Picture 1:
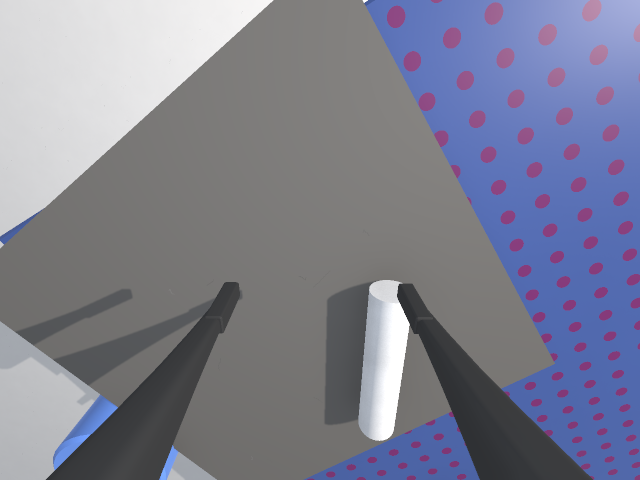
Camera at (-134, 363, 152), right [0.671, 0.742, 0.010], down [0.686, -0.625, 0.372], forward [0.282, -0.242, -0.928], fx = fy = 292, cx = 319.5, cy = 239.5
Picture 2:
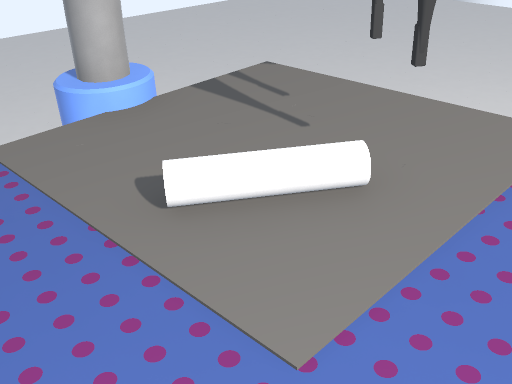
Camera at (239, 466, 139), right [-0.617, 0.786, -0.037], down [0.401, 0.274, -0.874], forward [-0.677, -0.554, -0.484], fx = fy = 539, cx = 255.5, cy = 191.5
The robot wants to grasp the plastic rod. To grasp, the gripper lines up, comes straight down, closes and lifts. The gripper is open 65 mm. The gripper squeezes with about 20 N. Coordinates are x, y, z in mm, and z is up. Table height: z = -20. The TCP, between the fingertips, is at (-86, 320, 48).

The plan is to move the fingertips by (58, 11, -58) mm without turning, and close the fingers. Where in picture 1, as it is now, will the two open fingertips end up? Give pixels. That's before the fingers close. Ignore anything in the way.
(340, 288) and (441, 289)

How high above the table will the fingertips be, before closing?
10 mm

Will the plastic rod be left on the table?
No.

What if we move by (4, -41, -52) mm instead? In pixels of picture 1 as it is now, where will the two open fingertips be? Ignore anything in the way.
(219, 287) and (325, 288)

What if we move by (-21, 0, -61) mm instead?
(239, 211) and (349, 212)
